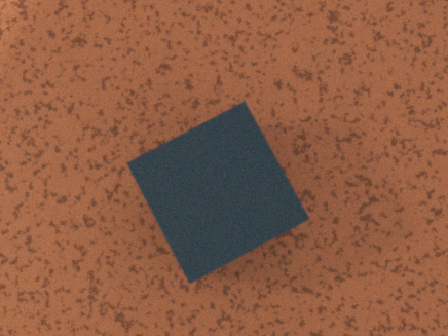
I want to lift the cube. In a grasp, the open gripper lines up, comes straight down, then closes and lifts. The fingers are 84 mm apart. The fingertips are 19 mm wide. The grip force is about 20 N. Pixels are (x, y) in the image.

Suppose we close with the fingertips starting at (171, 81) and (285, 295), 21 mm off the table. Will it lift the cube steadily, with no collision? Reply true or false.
true
